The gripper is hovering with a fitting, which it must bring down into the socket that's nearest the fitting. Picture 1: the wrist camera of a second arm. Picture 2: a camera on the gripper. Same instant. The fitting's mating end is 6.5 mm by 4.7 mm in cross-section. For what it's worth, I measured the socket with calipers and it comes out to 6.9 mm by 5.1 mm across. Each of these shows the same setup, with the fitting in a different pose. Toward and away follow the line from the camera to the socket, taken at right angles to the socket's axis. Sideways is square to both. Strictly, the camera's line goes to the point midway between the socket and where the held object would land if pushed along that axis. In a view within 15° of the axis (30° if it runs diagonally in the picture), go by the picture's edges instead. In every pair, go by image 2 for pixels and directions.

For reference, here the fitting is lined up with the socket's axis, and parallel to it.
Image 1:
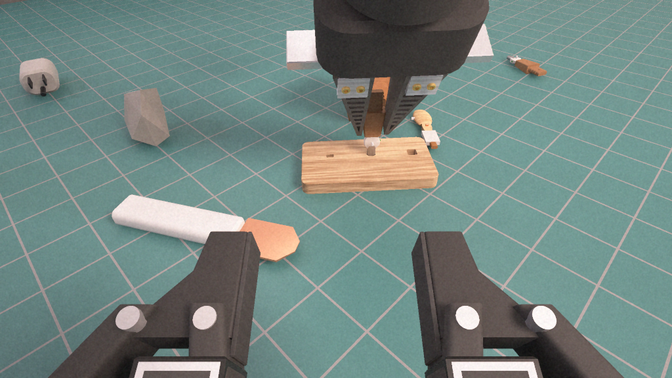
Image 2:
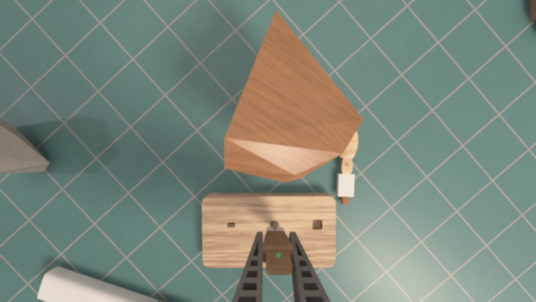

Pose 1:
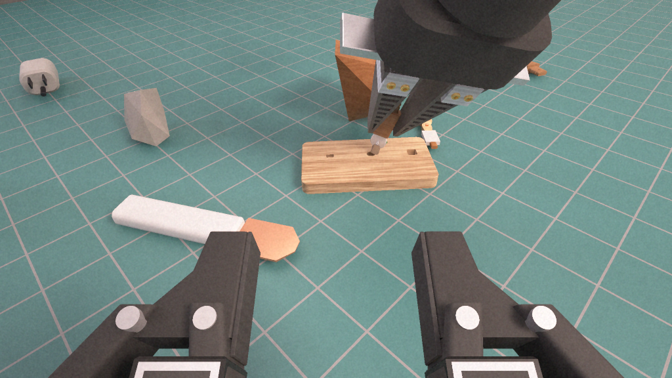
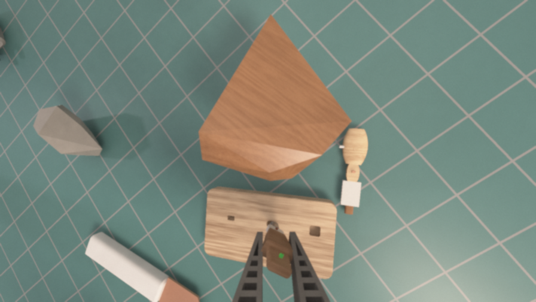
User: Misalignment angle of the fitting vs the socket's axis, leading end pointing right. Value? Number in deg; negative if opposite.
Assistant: -12.7
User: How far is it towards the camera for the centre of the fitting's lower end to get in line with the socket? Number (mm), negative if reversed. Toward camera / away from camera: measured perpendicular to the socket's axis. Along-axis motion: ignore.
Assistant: -1.4
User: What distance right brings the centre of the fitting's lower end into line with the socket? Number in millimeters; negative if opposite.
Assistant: -2.3
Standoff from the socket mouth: 0.9 mm

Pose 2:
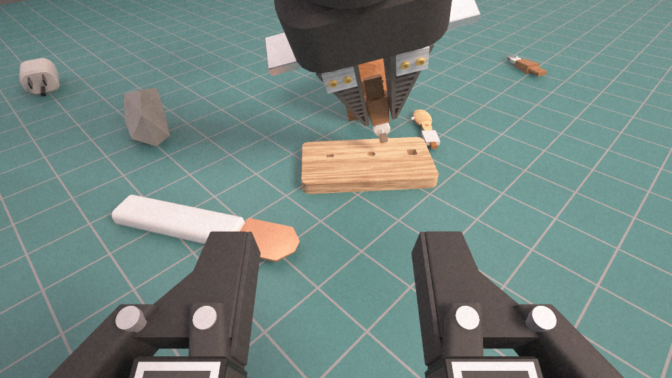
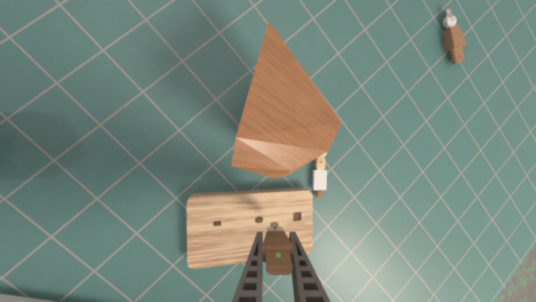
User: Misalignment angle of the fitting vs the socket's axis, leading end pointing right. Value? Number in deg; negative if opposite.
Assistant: 11.1
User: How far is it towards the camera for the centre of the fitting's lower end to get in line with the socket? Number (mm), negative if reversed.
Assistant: 4.7
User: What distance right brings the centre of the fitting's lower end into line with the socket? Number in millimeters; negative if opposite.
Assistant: -8.0
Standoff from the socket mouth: 11.5 mm

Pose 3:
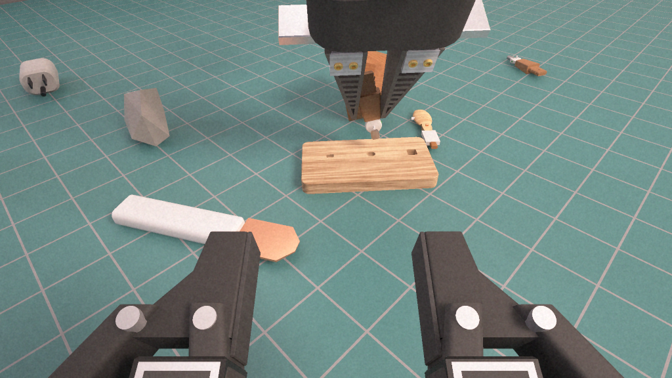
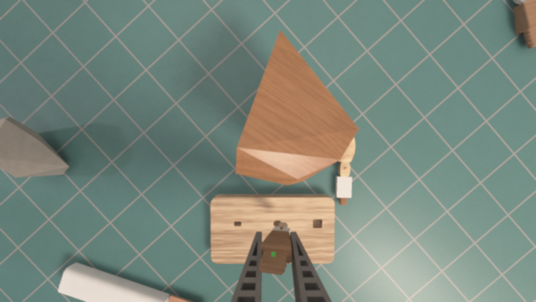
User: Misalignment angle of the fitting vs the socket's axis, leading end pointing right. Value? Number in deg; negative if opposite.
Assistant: 11.4
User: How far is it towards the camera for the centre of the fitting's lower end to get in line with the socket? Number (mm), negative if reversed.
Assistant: -3.2
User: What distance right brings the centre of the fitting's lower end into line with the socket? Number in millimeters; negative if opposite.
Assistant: -4.2
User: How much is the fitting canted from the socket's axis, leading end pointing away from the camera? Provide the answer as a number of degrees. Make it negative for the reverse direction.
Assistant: 2.5
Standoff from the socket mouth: 12.2 mm
